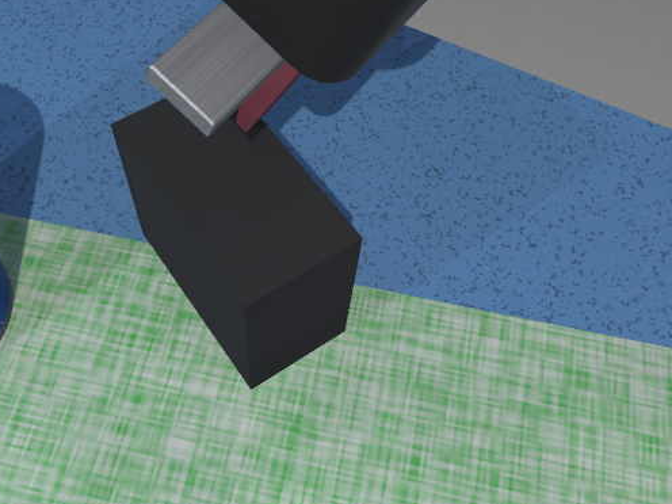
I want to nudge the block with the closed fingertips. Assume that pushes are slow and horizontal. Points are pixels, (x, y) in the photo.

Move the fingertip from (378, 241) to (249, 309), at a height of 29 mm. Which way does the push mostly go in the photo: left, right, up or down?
left

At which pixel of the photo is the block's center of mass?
(236, 235)

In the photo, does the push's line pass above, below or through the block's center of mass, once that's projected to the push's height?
Below it

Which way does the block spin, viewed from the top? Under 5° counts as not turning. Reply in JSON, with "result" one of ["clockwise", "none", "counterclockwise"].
{"result": "clockwise"}
